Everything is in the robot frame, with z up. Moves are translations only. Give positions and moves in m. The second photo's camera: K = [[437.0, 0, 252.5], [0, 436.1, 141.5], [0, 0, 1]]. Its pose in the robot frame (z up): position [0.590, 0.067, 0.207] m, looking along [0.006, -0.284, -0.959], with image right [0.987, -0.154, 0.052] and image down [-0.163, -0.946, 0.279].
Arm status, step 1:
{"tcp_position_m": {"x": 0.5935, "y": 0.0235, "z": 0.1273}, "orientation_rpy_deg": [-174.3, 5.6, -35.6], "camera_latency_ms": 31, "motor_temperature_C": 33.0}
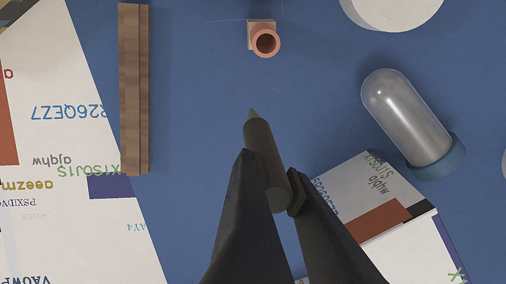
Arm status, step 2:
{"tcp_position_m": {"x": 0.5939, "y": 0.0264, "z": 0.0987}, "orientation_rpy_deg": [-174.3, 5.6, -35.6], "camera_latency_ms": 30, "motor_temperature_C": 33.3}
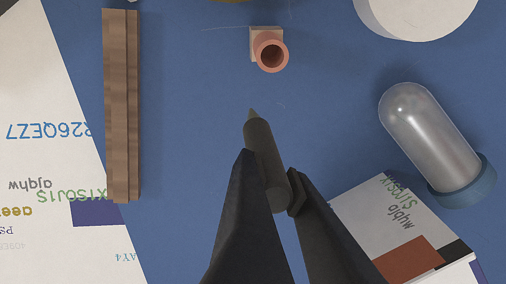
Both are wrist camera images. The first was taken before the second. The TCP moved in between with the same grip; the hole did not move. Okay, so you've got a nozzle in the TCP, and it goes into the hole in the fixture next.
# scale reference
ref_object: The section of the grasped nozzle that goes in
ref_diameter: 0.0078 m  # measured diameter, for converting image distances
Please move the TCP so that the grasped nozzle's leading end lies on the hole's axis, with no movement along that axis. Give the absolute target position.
{"x": 0.6049, "y": 0.0427, "z": 0.1005}

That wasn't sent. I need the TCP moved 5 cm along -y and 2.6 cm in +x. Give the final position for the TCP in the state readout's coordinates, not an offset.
{"x": 0.6199, "y": -0.0236, "z": 0.0987}

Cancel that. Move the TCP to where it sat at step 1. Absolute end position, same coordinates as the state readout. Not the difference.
{"x": 0.5935, "y": 0.0235, "z": 0.1273}
